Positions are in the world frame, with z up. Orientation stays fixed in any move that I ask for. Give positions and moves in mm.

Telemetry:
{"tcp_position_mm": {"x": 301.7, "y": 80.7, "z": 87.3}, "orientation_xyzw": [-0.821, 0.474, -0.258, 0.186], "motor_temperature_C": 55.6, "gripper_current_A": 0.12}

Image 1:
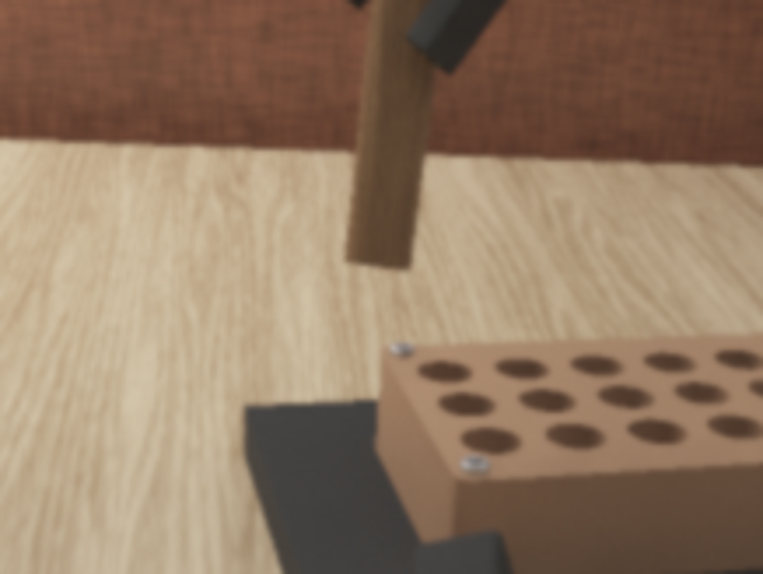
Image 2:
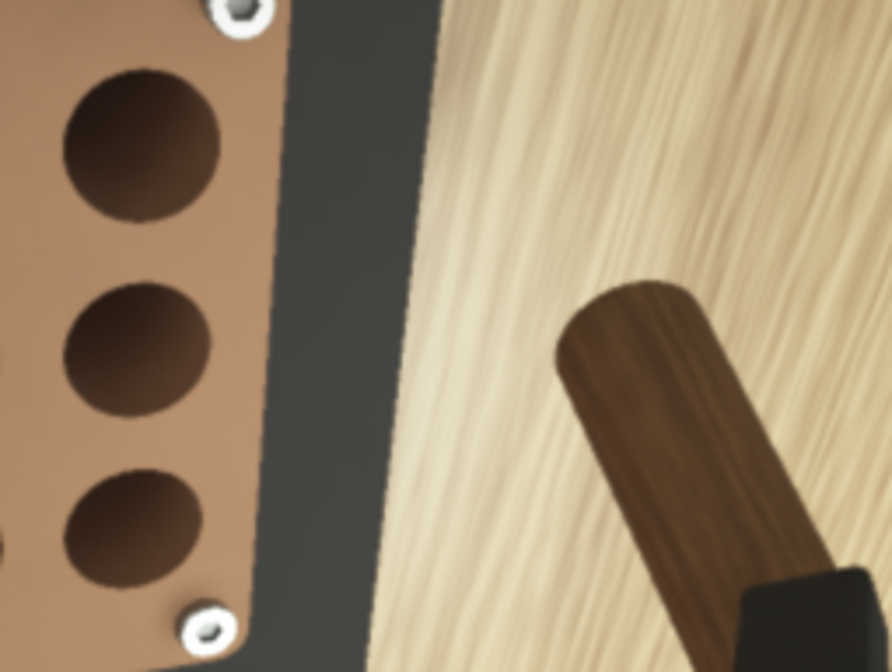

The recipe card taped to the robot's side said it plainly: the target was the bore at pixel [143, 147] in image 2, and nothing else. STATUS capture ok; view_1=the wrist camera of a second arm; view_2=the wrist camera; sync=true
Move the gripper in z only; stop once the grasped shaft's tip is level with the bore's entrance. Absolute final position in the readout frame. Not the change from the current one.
{"x": 301.7, "y": 80.7, "z": 45.7}
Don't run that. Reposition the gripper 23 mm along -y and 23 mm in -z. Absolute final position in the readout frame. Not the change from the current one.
{"x": 301.7, "y": 57.7, "z": 64.3}
